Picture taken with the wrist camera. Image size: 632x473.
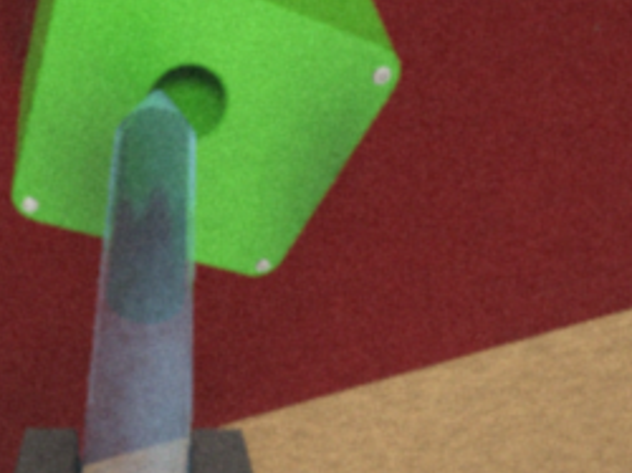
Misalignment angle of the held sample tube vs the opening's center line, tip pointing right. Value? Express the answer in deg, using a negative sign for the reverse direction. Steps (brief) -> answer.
Tip at [157, 100]
50 mm back along its center line: [149, 236]
If it were straight, that would be at [169, 227]
The difference has a component of 21.8 px left
At about 4.48 px/mm, that's 21.8 / 4.48 = 4.9 mm
Its back end leans asin(4.9 / 50) = 6° that way, so its tip points right
So: 6

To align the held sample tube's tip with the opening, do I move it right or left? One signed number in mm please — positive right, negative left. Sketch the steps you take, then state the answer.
Tip at [157, 100], opening at [186, 107]
Gap along the axis ≈ 0.4 mm
Pushed straight in, it lands at [157, 99]
Its miss has a component of 28.1 px left
Scale that way ≈ 3.85 px/mm
Offset = 28.1 / 3.85 = 7.3 mm
So: 7.3

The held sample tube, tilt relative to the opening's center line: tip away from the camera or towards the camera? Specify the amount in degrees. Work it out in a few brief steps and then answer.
Tip at [157, 100]
50 mm back along its center line: [149, 236]
If it were straight, that would be at [169, 227]
The difference has a component of 7.1 px away from the camera
At about 3.68 px/mm, that's 7.1 / 3.68 = 1.9 mm
Its back end leans asin(1.9 / 50) = 2° that way, so its tip points towards the camera
So: 2° towards

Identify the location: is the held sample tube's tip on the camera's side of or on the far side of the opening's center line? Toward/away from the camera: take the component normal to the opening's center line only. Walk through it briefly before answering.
Tip at [157, 100], opening at [186, 107]
Gap along the axis ≈ 0.4 mm
Pushed straight in, it lands at [157, 99]
Its miss has a component of 13.3 px towards the camera
Scale that way ≈ 3.73 px/mm
Offset = 13.3 / 3.73 = 3.6 mm
So: camera's side

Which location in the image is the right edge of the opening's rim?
[226, 100]

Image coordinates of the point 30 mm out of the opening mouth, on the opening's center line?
[196, 178]
